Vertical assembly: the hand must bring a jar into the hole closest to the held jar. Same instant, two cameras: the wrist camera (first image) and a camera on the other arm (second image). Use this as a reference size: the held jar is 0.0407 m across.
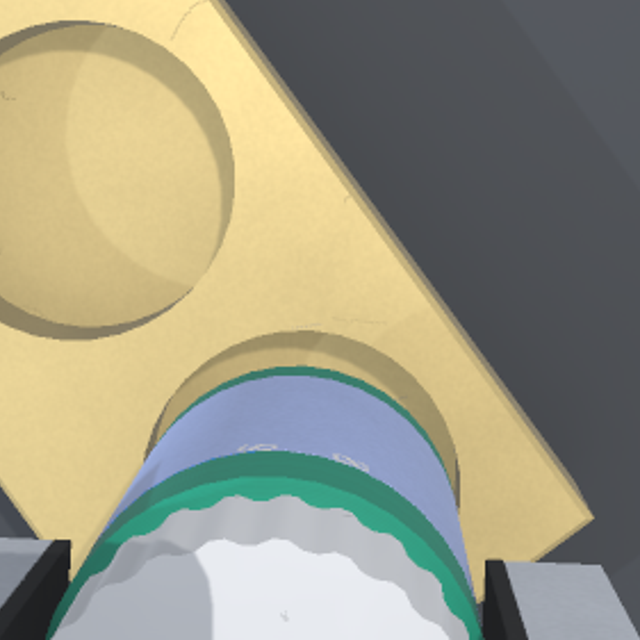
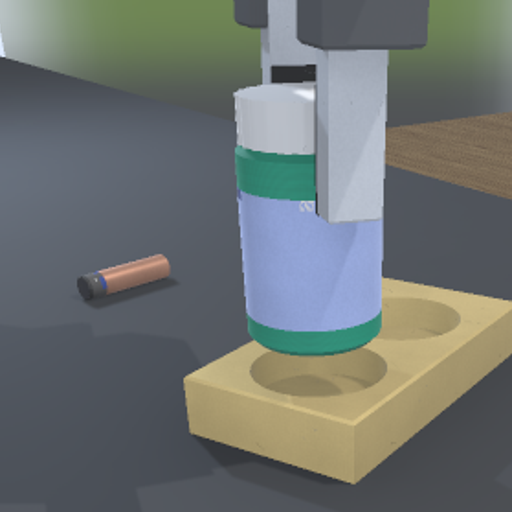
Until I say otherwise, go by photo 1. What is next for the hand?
It's lined up and straight, so slide it straight in.
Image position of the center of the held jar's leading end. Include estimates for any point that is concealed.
[296, 522]
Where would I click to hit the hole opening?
[300, 490]
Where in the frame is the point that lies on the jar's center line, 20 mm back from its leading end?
[286, 577]
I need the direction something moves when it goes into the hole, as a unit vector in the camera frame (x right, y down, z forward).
[-0.01, 0.00, 1.00]
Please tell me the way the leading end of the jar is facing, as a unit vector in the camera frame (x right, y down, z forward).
[-0.01, 0.00, 1.00]
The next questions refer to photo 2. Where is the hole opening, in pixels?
[318, 367]
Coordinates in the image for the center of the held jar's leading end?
[315, 333]
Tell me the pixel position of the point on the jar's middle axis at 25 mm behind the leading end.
[312, 251]
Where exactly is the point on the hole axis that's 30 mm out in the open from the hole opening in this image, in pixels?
[315, 272]
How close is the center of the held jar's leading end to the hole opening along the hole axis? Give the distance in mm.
11.5 mm
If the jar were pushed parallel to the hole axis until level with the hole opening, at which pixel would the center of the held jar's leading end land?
[316, 368]
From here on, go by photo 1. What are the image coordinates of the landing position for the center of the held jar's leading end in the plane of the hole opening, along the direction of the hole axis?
[300, 496]
